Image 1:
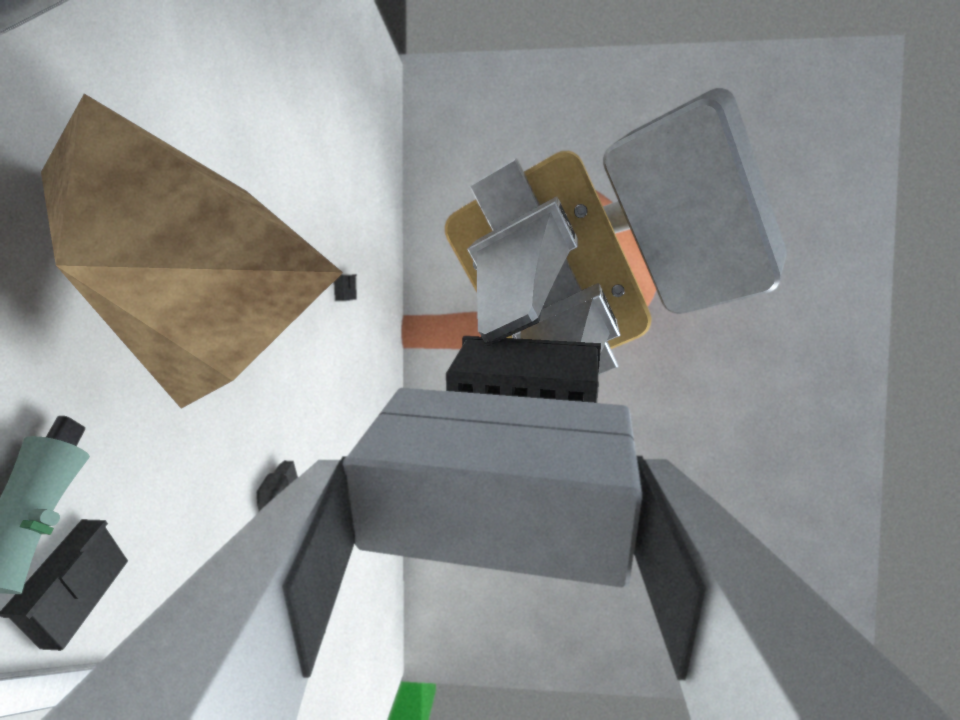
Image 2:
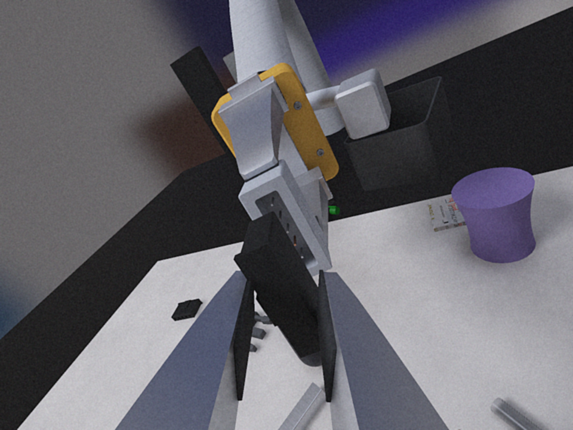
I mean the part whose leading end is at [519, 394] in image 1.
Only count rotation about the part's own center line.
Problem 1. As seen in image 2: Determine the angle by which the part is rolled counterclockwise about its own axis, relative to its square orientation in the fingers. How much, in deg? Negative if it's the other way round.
28.5
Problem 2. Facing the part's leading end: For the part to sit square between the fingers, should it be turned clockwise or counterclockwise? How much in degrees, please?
28.5° counterclockwise
